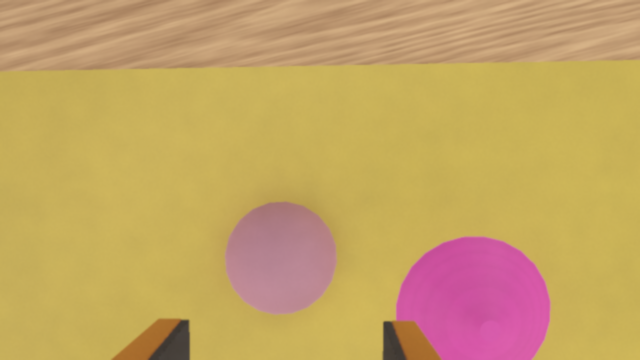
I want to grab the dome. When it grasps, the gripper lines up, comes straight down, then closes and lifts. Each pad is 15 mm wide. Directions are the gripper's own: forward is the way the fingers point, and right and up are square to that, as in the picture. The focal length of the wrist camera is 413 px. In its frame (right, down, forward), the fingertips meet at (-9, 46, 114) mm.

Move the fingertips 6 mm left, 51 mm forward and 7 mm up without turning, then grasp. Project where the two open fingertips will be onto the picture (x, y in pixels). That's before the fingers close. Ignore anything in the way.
(217, 268) and (350, 269)

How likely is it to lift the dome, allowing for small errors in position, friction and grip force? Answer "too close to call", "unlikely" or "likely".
too close to call
